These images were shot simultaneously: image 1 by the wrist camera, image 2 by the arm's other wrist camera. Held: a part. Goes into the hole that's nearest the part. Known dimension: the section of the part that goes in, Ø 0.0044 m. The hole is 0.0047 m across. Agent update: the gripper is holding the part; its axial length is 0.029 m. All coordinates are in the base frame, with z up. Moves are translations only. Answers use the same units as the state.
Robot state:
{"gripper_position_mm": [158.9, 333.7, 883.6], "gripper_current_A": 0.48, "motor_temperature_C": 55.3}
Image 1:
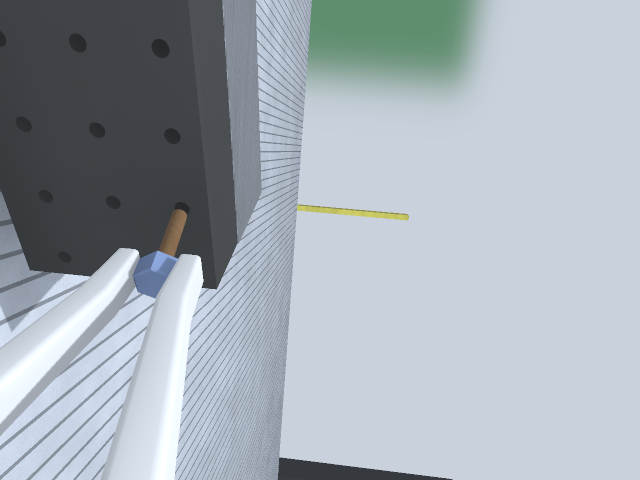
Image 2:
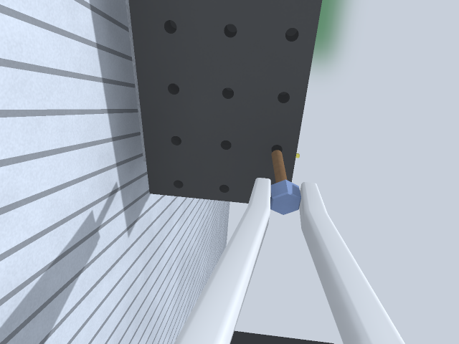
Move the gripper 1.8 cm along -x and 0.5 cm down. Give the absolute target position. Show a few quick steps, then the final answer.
Now at [158.9, 333.7, 883.6]
Move by [-18.0, 0.0, -5.0]
x: 158.9 - 18.0 = 140.9
y: 333.7 + 0.0 = 333.7
z: 883.6 - 5.0 = 878.6
Final answer: [140.9, 333.7, 878.6]
